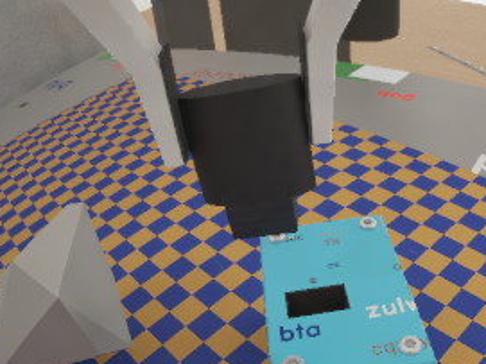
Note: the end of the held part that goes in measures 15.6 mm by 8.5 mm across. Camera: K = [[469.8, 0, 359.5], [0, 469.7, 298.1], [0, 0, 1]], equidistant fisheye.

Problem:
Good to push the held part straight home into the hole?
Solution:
No. Swing the held part's top 3° right and 4° to the near side, pivoting on its tip. Twist it 7° counterclockwise, as seen from its top. Move the held part 10 mm right and 5 mm to the near side. Then push it straight in.
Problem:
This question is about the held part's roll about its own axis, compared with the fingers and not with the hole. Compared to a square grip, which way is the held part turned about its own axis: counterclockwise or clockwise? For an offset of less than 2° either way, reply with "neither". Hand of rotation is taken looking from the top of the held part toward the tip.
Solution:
Clockwise
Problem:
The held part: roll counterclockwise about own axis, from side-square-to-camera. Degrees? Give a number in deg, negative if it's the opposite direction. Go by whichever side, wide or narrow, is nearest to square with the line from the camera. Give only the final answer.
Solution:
-12
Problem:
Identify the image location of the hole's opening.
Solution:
[316, 300]
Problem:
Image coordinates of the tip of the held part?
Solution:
[267, 226]
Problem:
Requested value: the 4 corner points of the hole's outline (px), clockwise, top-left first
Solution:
[285, 293], [343, 284], [348, 308], [289, 317]
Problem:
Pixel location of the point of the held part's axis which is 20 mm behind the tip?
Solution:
[250, 153]
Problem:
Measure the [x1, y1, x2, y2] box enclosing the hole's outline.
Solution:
[285, 284, 348, 317]
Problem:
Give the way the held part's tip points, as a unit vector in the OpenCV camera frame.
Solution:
[0.07, 0.72, 0.69]
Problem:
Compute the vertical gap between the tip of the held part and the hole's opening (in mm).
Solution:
23
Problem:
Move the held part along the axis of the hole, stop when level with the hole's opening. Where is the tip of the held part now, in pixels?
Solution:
[279, 292]
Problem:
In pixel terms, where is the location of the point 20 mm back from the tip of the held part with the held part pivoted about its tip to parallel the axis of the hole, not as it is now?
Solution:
[255, 155]
